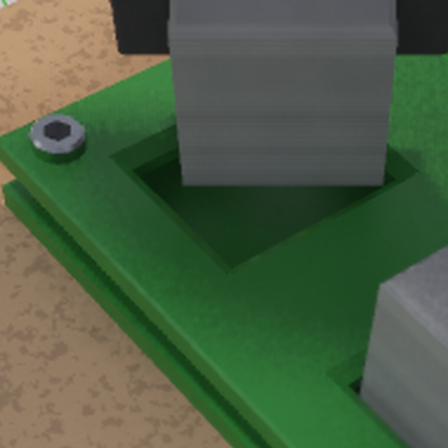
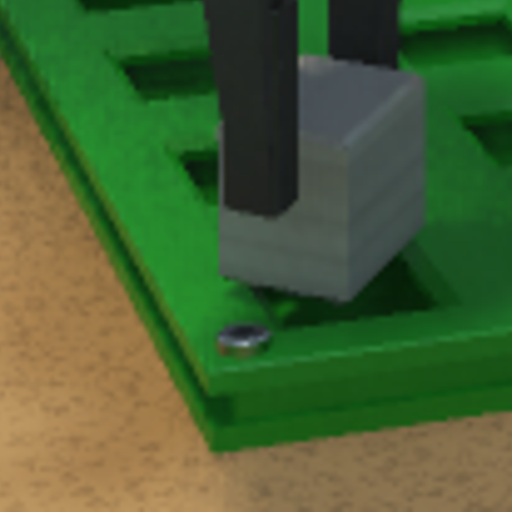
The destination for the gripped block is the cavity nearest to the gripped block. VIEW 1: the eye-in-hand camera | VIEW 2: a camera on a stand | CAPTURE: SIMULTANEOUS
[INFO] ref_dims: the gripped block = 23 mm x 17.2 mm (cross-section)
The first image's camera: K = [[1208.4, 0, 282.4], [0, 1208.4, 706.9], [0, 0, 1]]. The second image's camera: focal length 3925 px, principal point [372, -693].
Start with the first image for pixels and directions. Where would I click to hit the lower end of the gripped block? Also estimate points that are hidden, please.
[282, 134]
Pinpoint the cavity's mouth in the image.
[265, 164]
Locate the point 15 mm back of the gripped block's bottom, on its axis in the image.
[282, 21]
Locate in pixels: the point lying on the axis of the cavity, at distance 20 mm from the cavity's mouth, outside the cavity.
[276, 2]
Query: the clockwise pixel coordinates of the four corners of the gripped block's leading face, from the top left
[195, 85], [370, 85], [374, 184], [191, 184]
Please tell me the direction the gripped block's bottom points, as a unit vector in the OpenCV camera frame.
[0.00, 0.36, 0.93]
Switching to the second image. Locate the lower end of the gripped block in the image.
[323, 256]
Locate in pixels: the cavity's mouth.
[342, 277]
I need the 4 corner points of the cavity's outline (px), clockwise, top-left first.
[244, 253], [393, 233], [445, 301], [288, 323]
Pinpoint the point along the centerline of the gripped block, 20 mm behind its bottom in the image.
[322, 103]
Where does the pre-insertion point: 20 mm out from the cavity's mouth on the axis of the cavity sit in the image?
[334, 117]
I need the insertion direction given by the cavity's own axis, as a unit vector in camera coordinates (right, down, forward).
[0.05, 0.99, 0.11]
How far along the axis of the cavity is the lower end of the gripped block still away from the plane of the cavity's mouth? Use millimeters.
1 mm
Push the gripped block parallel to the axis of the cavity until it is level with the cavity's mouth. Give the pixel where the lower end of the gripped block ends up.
[323, 268]
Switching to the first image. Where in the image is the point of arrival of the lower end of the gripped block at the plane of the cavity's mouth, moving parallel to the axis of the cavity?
[282, 144]
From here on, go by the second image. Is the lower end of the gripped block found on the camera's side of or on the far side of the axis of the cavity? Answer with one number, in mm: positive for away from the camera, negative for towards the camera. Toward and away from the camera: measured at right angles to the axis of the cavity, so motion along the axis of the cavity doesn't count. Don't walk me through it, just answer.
3
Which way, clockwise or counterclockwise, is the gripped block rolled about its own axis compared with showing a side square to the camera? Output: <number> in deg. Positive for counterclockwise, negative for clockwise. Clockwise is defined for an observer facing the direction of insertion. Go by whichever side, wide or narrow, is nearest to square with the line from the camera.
-25
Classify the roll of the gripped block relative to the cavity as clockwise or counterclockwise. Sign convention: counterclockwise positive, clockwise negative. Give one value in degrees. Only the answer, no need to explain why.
-39
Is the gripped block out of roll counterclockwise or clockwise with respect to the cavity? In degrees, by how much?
clockwise, 39°
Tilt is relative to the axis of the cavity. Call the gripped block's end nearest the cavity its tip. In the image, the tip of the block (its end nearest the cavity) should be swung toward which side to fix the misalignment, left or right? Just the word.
right
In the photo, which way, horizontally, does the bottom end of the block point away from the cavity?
Left
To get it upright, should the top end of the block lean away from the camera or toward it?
away
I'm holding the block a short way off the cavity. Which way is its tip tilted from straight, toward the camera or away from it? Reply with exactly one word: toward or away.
away
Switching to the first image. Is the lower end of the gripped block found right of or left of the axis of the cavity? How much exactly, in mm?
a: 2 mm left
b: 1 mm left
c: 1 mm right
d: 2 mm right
d
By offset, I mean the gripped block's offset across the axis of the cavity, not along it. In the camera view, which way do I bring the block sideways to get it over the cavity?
To the left
